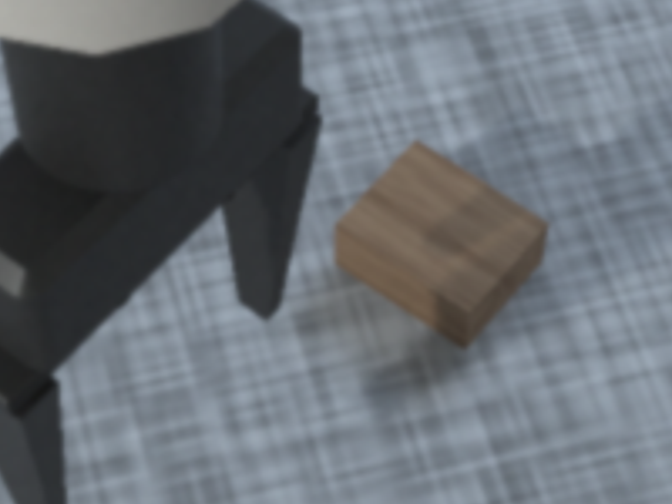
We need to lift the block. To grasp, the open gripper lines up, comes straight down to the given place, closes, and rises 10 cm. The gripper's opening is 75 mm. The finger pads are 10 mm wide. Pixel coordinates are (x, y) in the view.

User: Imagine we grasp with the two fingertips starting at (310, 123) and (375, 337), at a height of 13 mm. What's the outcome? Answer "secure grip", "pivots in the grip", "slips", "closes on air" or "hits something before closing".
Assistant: slips
